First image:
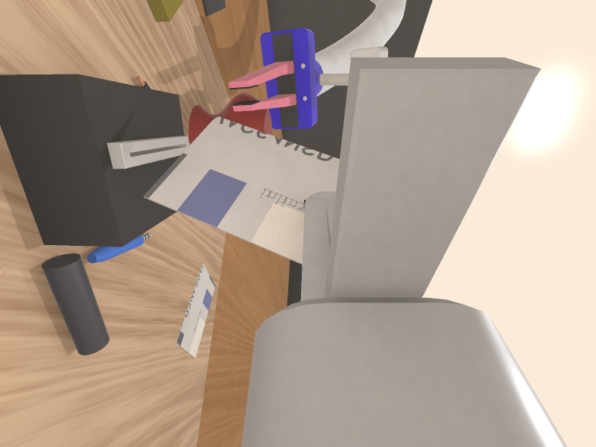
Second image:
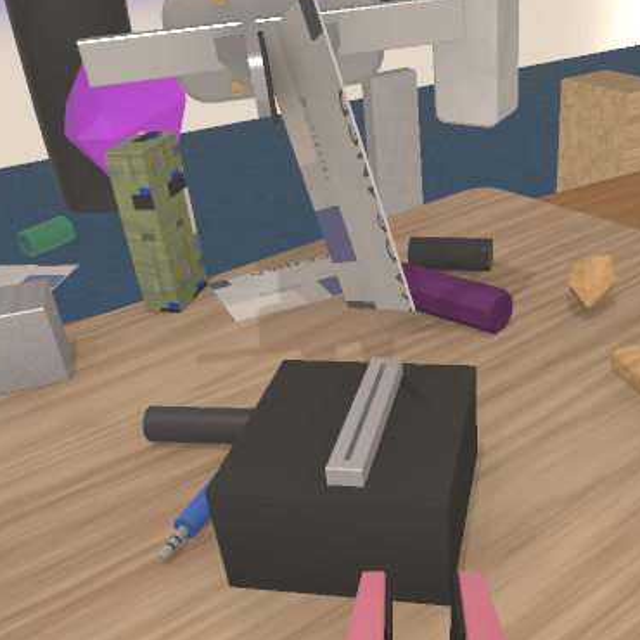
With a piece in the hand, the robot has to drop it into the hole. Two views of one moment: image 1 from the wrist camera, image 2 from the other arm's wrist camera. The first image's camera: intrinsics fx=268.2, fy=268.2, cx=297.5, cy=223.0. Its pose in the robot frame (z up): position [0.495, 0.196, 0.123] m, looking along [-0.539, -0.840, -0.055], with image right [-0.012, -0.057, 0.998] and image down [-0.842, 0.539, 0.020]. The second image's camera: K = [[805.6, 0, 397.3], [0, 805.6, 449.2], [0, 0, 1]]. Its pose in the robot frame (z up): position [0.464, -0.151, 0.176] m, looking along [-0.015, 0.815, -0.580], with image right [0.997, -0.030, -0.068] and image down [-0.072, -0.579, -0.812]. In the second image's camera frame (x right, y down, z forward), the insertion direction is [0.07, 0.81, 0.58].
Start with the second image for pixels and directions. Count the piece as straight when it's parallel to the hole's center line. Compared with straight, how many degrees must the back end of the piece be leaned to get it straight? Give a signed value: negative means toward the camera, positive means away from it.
-17°

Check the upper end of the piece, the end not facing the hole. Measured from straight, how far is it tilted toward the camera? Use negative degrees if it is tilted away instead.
-17°

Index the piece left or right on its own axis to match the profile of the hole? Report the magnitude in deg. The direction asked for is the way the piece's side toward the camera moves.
38° left

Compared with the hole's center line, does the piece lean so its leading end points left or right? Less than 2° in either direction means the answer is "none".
right

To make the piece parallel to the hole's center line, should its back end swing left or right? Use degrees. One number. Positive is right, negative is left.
13

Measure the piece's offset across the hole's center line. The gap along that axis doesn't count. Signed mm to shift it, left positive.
6.5 mm

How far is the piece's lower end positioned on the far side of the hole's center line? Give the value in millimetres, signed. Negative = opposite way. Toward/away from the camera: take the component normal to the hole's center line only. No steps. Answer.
21.9

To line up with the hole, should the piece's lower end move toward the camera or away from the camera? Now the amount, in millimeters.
21.9 mm toward

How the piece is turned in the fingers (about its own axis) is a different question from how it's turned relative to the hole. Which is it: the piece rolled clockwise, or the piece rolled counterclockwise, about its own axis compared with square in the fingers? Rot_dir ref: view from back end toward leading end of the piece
counterclockwise
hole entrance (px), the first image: (163, 149)
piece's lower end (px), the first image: (183, 152)
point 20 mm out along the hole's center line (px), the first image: (200, 149)
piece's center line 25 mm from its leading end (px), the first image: (233, 171)
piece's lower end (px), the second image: (378, 309)
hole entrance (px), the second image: (367, 407)
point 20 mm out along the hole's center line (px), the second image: (361, 349)
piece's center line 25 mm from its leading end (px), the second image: (352, 231)
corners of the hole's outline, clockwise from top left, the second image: (381, 363), (386, 363), (350, 458), (344, 458)
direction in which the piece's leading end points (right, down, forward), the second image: [0.31, 0.90, 0.31]
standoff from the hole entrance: 22.0 mm
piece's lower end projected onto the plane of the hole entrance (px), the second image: (384, 369)
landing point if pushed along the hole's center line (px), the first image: (136, 152)

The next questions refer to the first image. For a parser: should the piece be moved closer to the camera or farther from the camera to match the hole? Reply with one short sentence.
It should be moved farther from the camera.

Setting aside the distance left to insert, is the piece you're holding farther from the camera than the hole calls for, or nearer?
Nearer
